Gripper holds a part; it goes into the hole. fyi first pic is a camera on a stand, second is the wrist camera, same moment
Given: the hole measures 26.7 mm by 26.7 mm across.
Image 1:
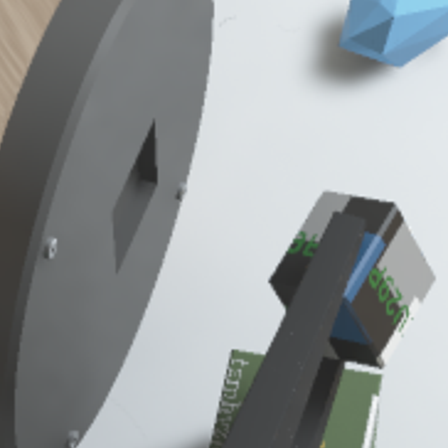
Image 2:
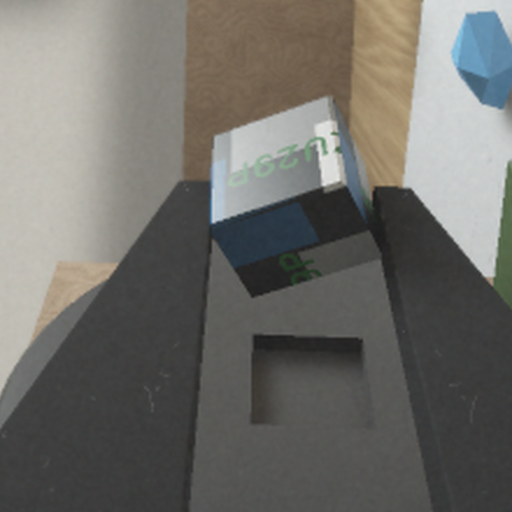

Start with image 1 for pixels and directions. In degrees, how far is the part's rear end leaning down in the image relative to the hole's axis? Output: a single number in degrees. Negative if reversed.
-5

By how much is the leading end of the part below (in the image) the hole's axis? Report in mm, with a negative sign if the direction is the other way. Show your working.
Leading end at (315, 272), hole at (135, 197)
Gap along the axis ≈ 45.3 mm
Pushed straight in, it lands at (125, 213)
Its miss has a component of 17.5 px down in the image
Scale that way ≈ 4.45 px/mm
Offset = 17.5 / 4.45 = 3.9 mm
=> +3.9

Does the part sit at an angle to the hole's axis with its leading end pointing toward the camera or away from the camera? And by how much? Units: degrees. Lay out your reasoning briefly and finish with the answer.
If it were straight, the part would be seen about 81° from end-on
It's seen about 55° from end-on
Its rear end leans 81 - 55 = 26° toward the camera, so its leading end points away from the camera
=> Away, 26°

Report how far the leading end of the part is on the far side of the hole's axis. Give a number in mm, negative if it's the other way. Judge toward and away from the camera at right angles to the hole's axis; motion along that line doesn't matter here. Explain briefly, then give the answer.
Image 1: leading end at (315, 272), hole at (135, 197)
Image 2: leading end at (312, 230), hole at (310, 378)
Let g be the gap along the axis, d the offset away from image 1's camera, and s the offset downward in image 1
s ≈ 3.9 mm
In image 1 it looks 43.0 mm out along the axis: 0.98 g + 0.22 d = 43.0
In image 2 it looks -1.8 mm across the axis (right is positive): 0.8 d + 0.6 s = -1.8
Solving: g = 45.0 mm, d = -5.2 mm
=> -5.2
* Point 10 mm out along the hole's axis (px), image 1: (176, 210)
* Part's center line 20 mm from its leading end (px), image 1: (388, 286)
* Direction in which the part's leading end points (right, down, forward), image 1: [-0.79, -0.22, 0.57]
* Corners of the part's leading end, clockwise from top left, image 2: (254, 206), (362, 170), (379, 258), (257, 296)
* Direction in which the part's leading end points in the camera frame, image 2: [0.40, 0.77, 0.49]
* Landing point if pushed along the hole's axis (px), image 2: (300, 399)

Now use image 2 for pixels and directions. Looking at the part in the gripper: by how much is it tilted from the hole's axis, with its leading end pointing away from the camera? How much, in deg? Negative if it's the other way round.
+12

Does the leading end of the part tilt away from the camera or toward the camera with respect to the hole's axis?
Away
